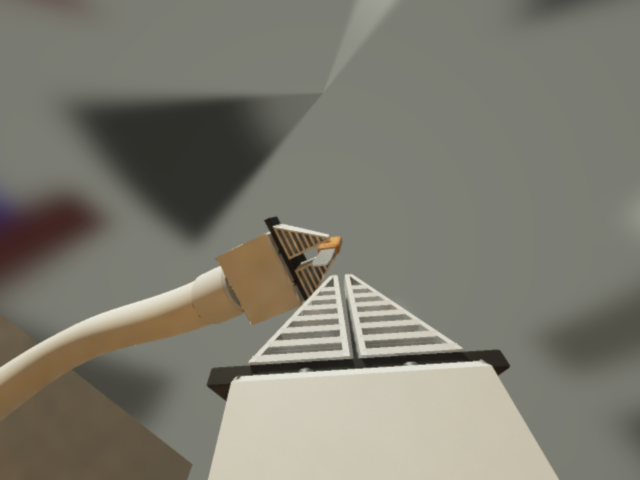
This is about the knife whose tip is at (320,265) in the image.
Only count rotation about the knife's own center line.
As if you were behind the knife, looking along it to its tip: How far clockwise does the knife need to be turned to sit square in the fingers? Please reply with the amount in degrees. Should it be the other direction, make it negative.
17

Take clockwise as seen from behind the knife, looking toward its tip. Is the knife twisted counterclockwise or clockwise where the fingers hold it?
counterclockwise

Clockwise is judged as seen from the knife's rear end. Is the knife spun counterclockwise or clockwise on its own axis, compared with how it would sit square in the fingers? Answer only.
counterclockwise
